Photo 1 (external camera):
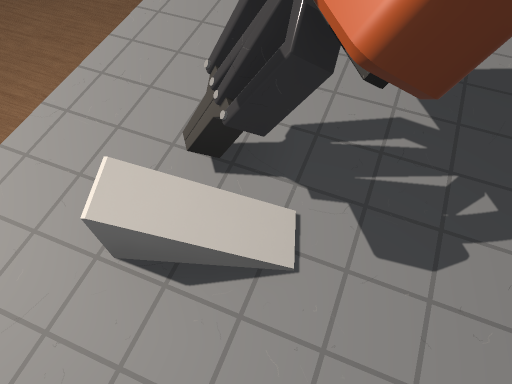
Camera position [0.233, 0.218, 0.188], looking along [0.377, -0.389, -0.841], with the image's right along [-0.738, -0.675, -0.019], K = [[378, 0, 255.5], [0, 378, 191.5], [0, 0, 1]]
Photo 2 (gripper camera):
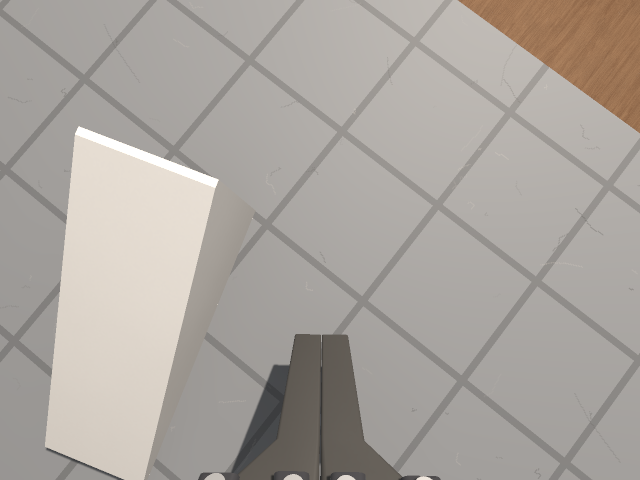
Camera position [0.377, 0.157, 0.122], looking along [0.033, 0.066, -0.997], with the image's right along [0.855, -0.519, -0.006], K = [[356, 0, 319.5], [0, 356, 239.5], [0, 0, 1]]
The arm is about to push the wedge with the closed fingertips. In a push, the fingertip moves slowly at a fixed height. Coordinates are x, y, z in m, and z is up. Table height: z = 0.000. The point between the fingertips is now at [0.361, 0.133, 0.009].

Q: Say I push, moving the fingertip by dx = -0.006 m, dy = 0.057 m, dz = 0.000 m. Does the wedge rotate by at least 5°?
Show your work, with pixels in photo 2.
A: The push goes from [321, 360] to [212, 214].
In photo 2, it goes mostly up.
The center of mass is at [150, 287]. Projected to the push's height, it's at [159, 286].
The push's line passes right of the center of mass.
Pushing up, right of the center of mass, turns it counterclockwise.
Answer: Yes

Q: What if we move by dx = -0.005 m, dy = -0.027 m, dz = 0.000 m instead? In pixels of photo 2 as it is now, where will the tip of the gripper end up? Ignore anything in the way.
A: [353, 445]

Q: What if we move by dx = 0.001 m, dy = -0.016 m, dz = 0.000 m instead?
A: [351, 403]

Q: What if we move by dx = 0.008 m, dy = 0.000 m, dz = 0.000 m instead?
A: [342, 347]

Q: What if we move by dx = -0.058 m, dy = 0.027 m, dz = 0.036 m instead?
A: [13, 440]
